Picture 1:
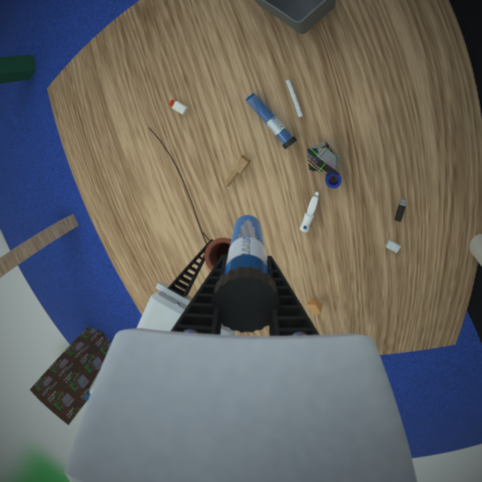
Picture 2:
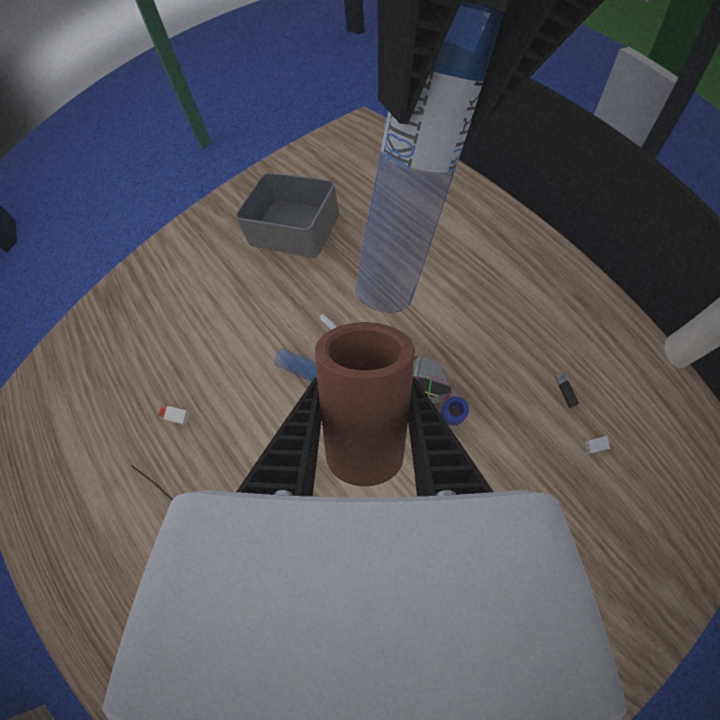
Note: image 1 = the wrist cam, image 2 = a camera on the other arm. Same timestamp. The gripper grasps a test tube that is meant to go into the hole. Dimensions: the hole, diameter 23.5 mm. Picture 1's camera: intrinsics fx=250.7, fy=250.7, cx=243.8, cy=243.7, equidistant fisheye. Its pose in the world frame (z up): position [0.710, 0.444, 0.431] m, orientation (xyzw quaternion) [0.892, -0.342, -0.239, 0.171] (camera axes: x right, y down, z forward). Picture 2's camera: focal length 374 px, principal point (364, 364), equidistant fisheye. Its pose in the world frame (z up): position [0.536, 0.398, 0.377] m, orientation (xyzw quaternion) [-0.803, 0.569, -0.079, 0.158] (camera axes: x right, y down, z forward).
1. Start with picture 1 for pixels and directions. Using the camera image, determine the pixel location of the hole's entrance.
(223, 256)
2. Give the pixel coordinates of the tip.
(247, 227)
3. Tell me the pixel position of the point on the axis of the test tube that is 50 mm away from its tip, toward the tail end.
(247, 249)
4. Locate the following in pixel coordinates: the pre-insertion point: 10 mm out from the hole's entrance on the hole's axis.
(222, 257)
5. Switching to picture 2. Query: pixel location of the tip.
(383, 293)
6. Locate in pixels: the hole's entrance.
(364, 346)
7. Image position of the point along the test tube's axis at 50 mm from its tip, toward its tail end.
(413, 176)
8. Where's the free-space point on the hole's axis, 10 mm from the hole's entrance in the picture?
(364, 319)
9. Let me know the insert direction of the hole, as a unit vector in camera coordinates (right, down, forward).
[0.00, 0.81, 0.59]
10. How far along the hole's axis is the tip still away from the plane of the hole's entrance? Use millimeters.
4.1 mm
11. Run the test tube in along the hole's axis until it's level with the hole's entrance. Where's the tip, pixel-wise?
(383, 302)
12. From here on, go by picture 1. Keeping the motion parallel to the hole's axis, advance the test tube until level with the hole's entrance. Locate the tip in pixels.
(247, 228)
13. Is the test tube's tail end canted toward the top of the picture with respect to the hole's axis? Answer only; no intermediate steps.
no
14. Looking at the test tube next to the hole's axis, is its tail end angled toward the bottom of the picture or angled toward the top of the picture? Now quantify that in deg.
down, 20°
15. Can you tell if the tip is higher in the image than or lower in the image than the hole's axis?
higher
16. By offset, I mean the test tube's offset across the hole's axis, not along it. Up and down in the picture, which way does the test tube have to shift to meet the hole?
Down
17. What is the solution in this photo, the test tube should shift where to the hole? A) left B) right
A
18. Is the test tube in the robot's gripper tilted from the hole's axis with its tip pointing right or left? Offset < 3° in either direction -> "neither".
neither
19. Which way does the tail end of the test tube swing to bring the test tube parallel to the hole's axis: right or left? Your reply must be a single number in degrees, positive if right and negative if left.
1
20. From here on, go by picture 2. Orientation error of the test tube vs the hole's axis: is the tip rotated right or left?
left
